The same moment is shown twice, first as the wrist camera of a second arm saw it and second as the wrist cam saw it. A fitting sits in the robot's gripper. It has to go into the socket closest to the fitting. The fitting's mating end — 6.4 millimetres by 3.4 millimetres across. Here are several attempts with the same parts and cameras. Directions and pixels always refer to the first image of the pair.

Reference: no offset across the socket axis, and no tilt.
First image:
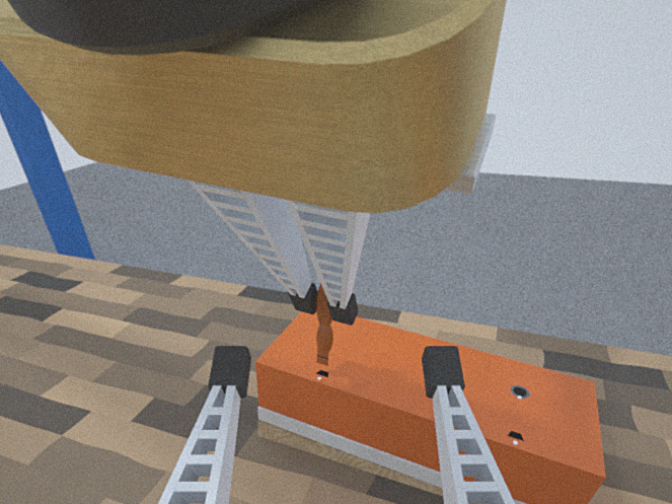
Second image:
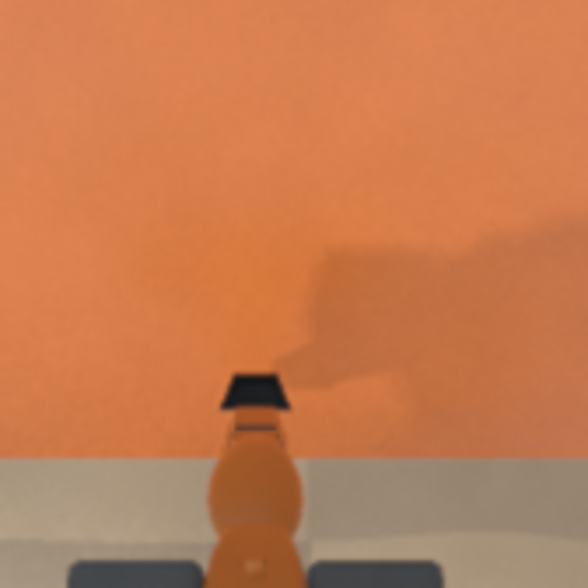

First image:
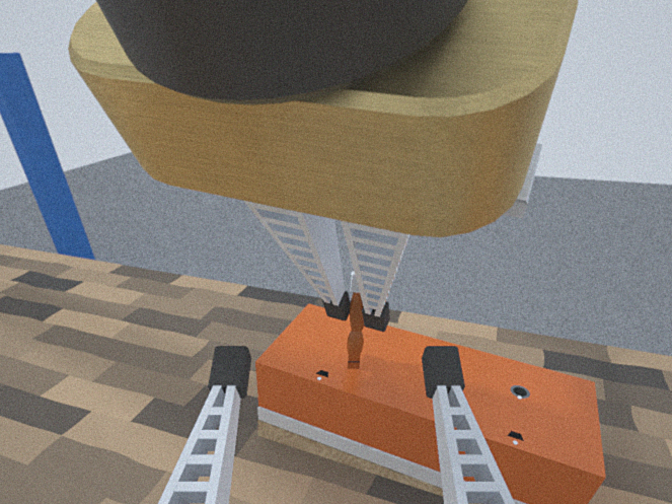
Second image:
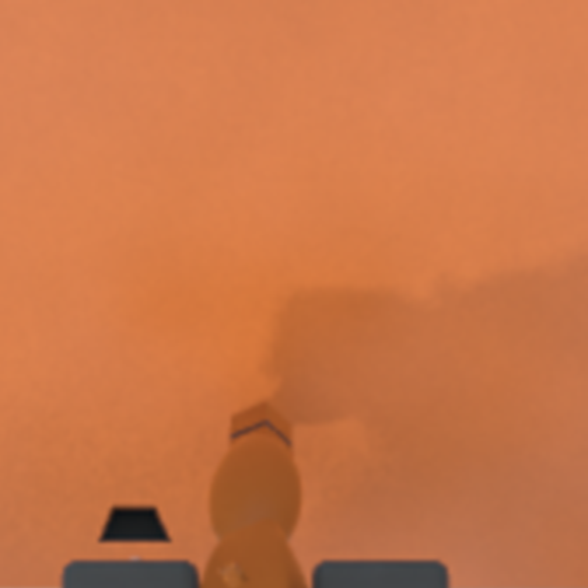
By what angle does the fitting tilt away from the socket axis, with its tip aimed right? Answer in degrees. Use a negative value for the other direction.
0
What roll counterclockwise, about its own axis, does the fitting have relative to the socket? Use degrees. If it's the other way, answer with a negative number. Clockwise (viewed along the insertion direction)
25
